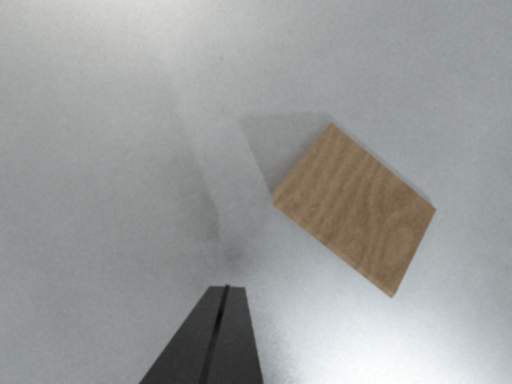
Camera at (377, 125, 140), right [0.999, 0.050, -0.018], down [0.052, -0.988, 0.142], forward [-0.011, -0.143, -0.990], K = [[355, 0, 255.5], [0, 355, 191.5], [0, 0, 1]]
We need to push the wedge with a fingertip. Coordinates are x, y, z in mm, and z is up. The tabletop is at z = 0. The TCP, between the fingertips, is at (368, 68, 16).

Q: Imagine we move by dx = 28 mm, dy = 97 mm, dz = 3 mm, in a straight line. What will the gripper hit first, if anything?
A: The wedge
